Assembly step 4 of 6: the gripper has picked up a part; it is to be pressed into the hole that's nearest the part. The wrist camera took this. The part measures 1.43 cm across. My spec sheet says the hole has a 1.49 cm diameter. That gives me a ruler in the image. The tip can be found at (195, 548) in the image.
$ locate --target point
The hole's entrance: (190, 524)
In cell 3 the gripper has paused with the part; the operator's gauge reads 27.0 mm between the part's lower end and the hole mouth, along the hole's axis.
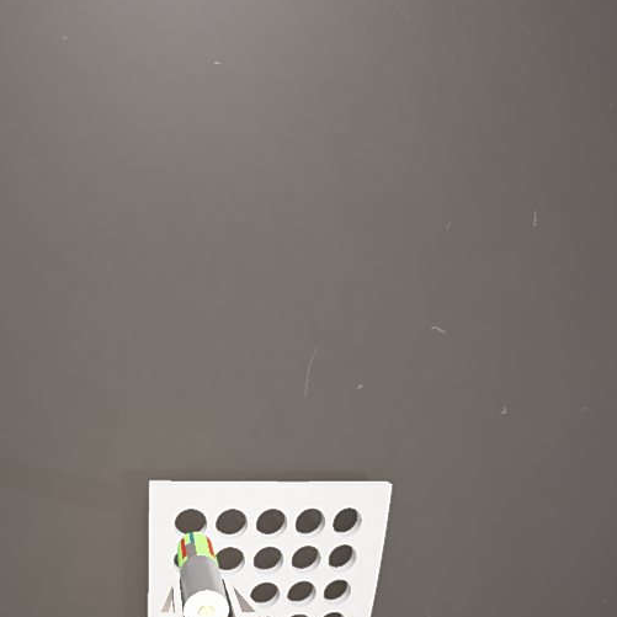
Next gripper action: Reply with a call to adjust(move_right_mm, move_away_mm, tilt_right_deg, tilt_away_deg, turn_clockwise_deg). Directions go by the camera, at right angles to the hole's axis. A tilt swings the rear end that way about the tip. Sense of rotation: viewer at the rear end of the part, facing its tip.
adjust(0.0, 0.0, 0, 0, 0)
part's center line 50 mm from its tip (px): (206, 611)
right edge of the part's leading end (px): (212, 544)
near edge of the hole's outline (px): (188, 508)
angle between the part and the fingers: 0°
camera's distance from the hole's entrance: 23.2 cm
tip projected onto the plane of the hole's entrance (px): (190, 524)
